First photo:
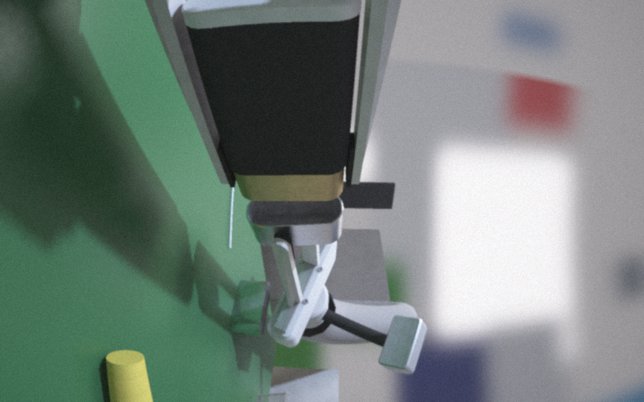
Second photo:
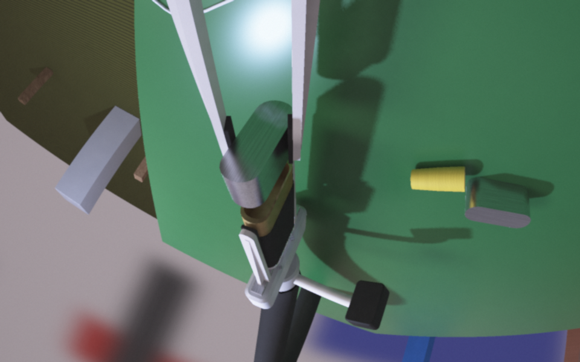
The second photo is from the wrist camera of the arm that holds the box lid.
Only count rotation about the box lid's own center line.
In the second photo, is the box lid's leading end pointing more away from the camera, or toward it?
away

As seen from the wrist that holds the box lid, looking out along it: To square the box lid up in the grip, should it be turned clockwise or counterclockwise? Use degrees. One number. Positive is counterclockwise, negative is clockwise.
25

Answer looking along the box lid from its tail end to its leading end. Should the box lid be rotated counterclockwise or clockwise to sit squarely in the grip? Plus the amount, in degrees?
counterclockwise, 25°
